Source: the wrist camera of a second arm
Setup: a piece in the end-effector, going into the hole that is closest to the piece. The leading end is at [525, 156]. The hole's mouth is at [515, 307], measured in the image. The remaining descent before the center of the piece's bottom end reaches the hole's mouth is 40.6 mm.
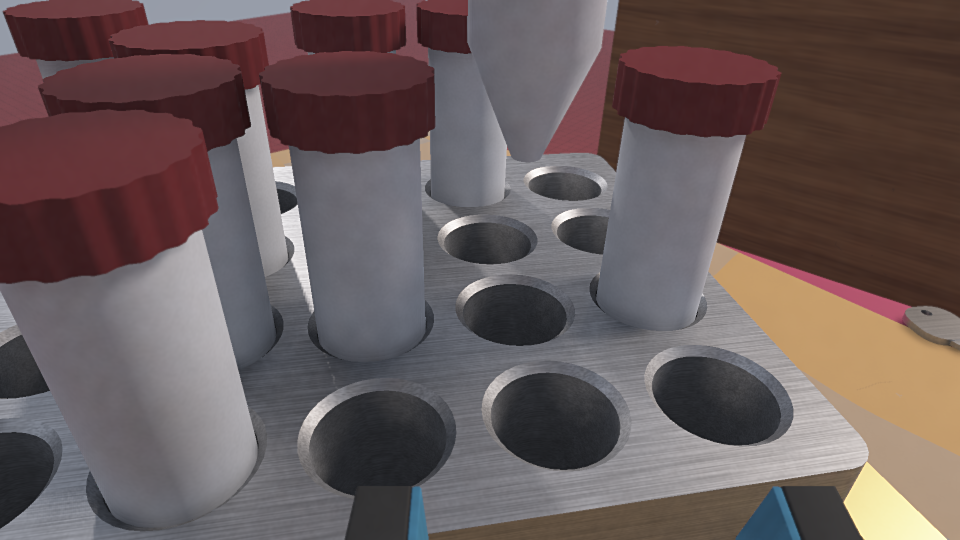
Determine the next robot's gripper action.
It's lined up and straight, so push it straight in.
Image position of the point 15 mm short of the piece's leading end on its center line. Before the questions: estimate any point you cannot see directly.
[530, 87]
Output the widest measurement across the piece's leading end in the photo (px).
30 px
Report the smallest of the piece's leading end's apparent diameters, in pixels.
11 px
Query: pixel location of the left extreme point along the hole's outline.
[463, 303]
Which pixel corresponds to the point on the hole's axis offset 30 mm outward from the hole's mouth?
[522, 200]
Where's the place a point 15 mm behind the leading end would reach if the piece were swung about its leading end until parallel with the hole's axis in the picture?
[530, 87]
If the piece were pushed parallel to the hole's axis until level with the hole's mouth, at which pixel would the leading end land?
[515, 307]
